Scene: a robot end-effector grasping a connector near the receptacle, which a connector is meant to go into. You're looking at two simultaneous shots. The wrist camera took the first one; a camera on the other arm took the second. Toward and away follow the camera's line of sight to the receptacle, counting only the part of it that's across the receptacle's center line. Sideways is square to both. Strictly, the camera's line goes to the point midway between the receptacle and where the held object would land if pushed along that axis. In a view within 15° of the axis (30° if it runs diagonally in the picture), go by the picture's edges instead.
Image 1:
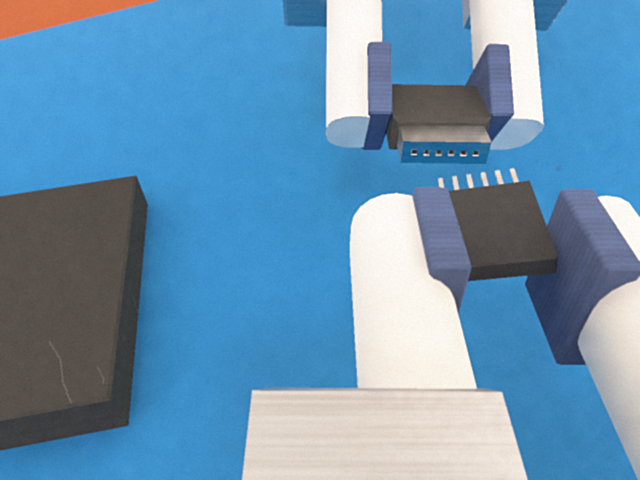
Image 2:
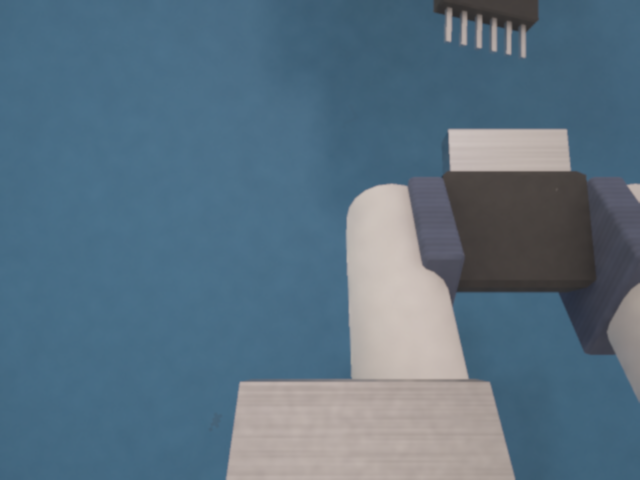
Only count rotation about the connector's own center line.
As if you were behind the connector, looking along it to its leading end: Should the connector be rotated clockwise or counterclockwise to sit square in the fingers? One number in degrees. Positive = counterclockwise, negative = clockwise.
-13

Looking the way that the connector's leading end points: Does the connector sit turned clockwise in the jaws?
no
